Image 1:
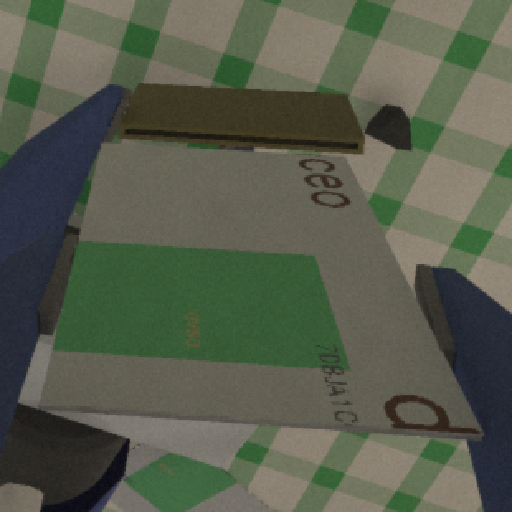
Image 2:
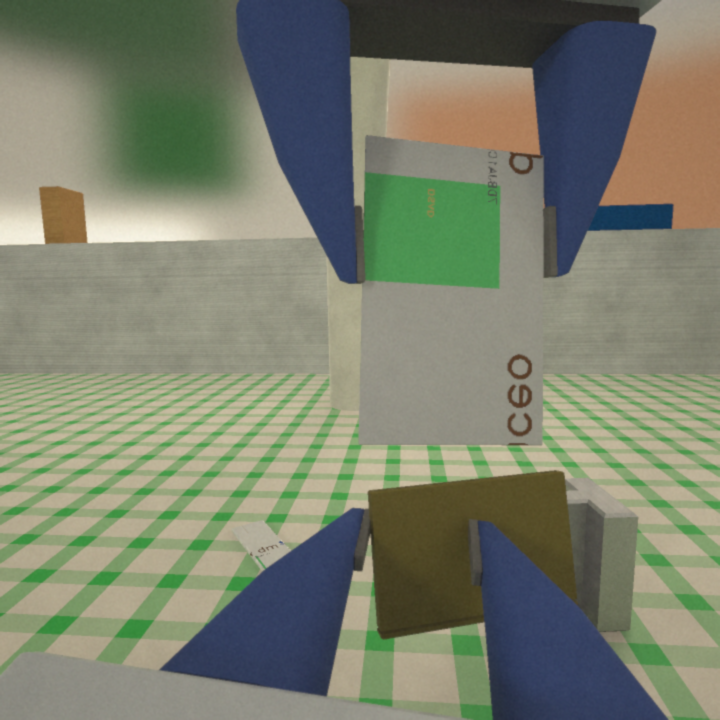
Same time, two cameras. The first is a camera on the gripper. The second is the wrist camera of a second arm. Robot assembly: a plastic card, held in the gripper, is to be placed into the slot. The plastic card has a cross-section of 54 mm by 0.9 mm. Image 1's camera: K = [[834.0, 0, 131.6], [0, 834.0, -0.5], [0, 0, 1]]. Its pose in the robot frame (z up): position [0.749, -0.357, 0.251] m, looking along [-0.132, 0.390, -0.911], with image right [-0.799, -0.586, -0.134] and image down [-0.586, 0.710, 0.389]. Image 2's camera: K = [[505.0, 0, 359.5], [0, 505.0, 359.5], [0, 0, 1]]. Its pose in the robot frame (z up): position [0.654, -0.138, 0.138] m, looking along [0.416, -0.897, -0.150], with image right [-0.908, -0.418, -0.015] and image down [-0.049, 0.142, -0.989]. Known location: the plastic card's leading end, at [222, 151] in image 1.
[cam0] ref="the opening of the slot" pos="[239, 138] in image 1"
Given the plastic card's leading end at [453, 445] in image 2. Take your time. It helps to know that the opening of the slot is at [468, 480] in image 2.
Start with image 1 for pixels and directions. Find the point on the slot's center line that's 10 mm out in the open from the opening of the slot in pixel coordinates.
[238, 153]
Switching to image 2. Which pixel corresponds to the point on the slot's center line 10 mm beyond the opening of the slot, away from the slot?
[465, 444]
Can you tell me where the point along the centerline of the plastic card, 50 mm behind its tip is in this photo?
[455, 268]
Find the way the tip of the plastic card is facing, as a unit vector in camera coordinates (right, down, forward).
[-0.02, 1.00, -0.05]
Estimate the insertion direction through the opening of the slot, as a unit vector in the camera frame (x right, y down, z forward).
[0.07, 0.99, -0.08]
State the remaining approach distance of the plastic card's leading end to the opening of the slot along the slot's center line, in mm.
10 mm
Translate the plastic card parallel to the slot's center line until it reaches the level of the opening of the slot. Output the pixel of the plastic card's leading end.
[456, 481]
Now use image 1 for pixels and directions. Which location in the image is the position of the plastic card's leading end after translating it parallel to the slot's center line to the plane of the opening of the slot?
[223, 136]
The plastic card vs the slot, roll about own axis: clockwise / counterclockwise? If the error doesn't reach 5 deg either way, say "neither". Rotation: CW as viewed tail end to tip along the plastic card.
neither
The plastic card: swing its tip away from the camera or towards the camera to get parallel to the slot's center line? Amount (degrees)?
away, 2.6 deg
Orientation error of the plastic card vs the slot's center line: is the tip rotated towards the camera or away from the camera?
towards
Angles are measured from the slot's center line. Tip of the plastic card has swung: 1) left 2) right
1
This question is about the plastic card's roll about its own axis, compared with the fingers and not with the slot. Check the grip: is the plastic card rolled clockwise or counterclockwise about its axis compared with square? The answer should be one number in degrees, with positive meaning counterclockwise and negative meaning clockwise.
-1.4
